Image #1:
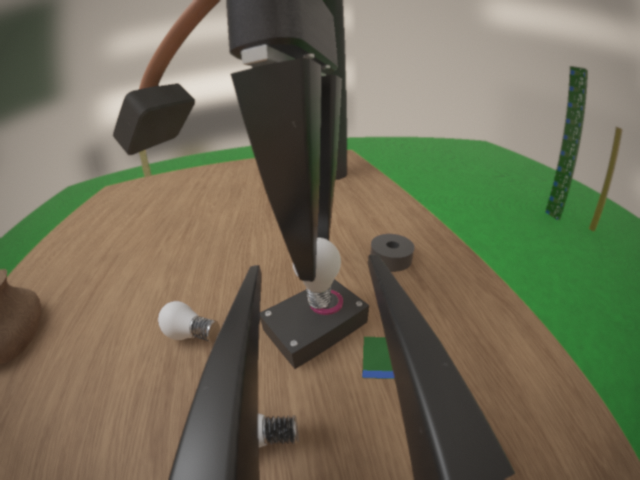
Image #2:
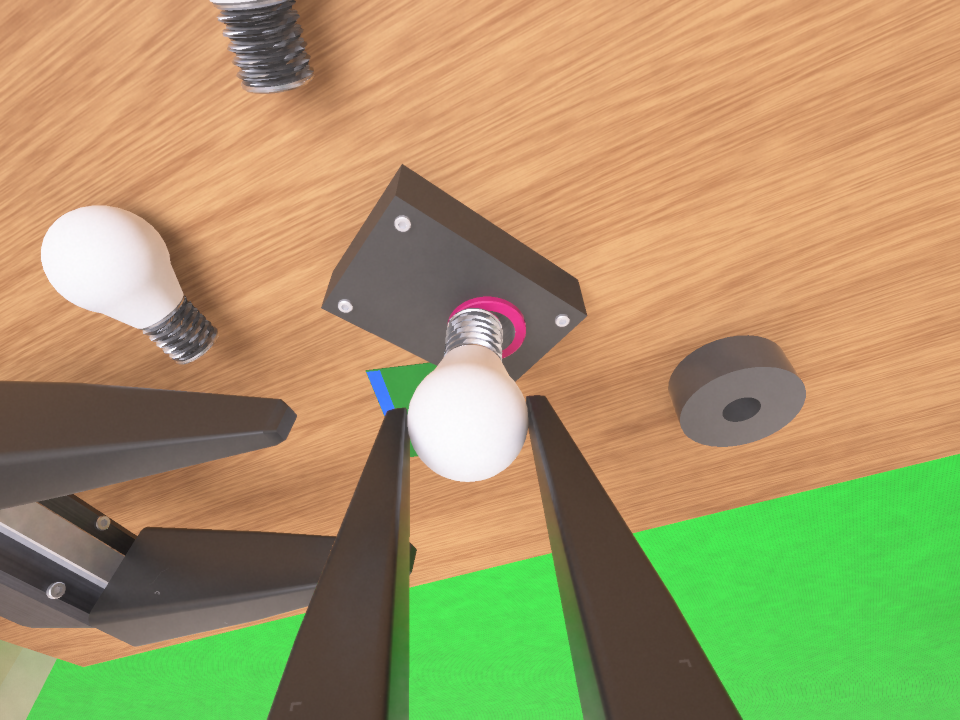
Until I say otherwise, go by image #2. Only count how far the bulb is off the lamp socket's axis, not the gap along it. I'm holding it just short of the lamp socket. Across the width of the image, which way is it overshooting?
To the left.
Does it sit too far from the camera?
No.
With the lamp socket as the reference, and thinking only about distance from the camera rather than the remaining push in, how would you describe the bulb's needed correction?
Further from the camera
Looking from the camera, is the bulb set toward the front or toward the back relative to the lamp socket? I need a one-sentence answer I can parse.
It is set toward the front.
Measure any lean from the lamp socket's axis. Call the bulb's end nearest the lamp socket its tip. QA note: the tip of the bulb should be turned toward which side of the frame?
Left
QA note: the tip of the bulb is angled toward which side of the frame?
Right
